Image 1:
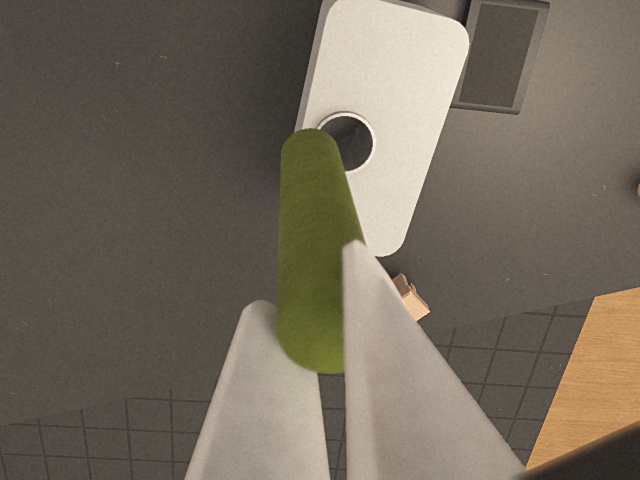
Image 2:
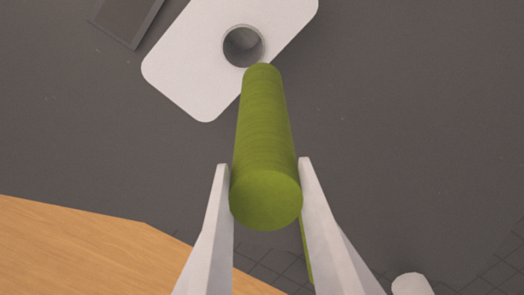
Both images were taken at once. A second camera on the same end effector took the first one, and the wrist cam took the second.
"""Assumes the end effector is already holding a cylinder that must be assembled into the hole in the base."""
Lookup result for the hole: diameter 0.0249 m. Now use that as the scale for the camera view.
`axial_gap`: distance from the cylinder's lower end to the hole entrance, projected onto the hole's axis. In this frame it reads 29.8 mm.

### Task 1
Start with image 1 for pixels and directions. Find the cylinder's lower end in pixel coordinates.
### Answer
[310, 156]

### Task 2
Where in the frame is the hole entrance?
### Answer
[344, 144]

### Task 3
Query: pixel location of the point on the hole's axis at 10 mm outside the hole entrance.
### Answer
[345, 152]

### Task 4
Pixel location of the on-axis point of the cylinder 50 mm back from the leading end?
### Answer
[317, 210]

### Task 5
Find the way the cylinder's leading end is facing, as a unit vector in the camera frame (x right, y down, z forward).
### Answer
[-0.06, -0.45, 0.89]

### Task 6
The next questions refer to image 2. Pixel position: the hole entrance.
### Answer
[242, 48]

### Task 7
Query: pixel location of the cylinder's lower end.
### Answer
[262, 82]

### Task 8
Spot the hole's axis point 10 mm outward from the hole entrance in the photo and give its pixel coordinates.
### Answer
[242, 52]

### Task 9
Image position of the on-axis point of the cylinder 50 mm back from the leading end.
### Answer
[263, 118]

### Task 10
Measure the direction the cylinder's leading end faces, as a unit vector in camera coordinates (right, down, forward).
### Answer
[0.00, -0.47, 0.88]

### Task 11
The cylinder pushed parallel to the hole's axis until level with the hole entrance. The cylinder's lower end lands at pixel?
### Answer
[260, 66]

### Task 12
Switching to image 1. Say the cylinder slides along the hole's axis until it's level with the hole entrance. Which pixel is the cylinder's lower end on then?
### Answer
[309, 133]

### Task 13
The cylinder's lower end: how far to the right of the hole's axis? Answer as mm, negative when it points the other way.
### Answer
-14

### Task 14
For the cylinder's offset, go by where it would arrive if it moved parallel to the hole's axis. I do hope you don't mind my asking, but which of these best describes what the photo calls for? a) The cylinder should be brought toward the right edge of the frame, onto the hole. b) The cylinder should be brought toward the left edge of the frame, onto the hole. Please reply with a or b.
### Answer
a

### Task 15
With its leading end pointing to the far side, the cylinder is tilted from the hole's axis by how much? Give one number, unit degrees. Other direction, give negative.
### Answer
1

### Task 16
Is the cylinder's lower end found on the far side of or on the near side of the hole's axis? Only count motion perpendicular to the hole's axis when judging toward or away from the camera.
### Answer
Near side
